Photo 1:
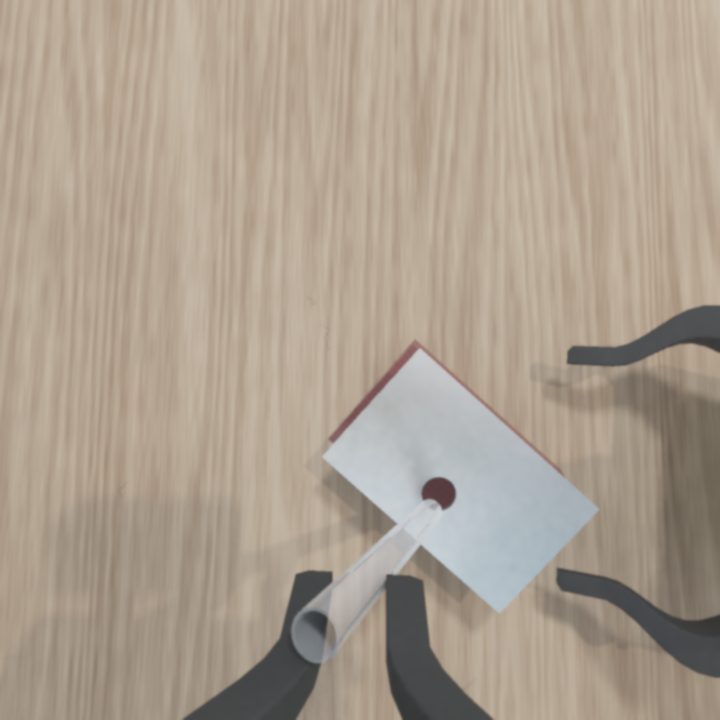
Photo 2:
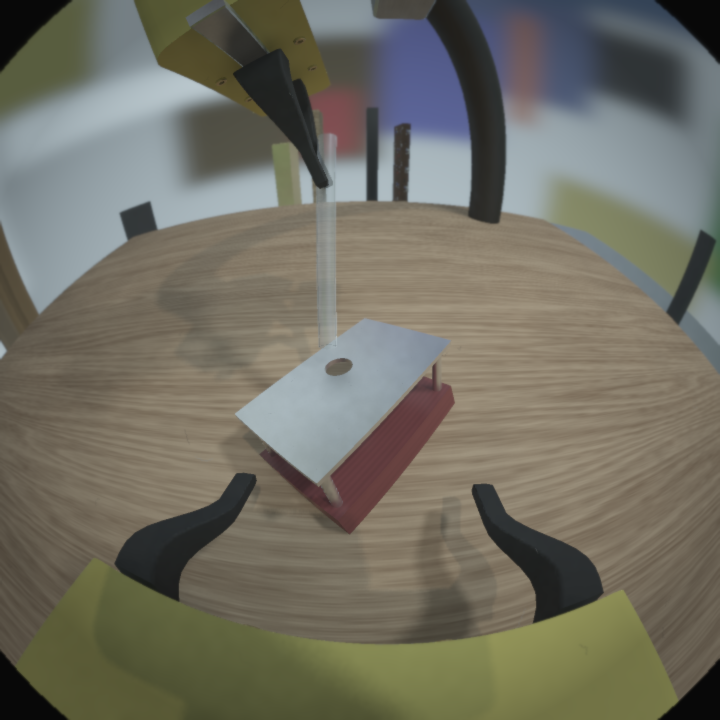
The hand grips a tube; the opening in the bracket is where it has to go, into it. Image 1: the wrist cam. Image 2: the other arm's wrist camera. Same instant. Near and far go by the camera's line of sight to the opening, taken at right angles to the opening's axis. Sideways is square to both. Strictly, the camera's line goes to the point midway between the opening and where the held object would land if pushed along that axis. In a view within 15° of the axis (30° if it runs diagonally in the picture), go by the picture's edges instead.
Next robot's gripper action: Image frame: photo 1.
Tilt the tube's rear end 13° right and 15° farther from the camera, pivoting on its tip. Move the tube 5.4 mm right. Then guide it straight in.
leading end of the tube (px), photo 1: (430, 511)
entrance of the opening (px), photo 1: (438, 494)
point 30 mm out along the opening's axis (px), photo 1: (452, 526)
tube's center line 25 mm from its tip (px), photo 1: (415, 527)
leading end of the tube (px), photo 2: (327, 346)
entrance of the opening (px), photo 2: (338, 366)
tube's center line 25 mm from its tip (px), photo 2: (326, 293)
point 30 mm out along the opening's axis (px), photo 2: (323, 309)
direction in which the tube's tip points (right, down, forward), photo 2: [0.00, 0.95, 0.30]
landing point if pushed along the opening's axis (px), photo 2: (332, 362)
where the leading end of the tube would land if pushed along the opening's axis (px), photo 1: (427, 502)
